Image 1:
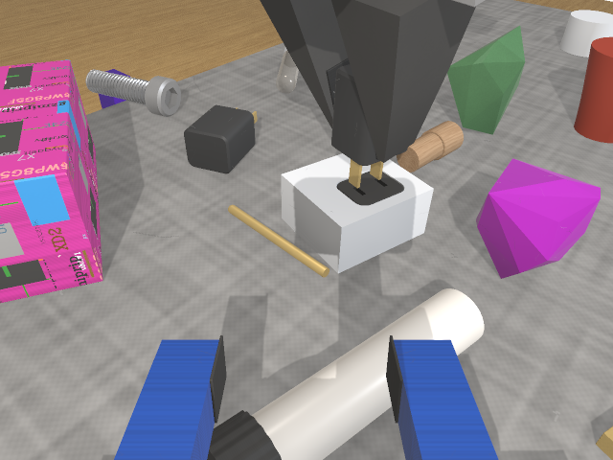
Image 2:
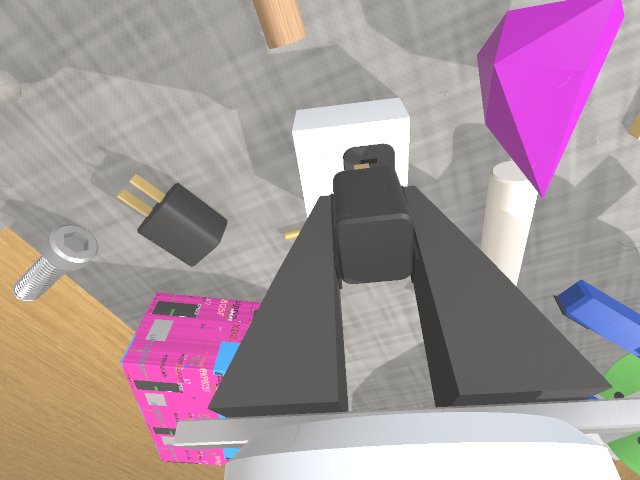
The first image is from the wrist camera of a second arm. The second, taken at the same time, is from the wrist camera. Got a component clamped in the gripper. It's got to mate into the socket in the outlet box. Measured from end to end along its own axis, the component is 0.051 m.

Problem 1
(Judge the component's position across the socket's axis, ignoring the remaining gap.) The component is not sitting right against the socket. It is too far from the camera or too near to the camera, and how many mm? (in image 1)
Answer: Too far from the camera, by 2 mm.

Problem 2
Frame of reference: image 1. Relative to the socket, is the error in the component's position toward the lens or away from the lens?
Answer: Away from the lens

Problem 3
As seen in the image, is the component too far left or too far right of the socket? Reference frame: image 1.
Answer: Too far left

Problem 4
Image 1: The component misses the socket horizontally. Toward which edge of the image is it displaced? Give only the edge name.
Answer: left

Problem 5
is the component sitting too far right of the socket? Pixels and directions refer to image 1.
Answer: no
